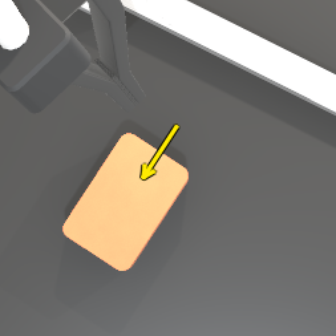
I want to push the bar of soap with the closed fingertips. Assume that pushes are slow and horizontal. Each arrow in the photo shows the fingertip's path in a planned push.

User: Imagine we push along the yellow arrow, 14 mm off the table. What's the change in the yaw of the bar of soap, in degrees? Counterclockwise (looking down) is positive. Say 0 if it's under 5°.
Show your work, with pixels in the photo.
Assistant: The push goes from (176, 126) to (143, 177).
In the photo, it goes mostly down.
The center of mass is at (126, 202).
The push's line passes through the center of mass.
Pushing down, through the center of mass, slides it with almost no turn.
Answer: 0
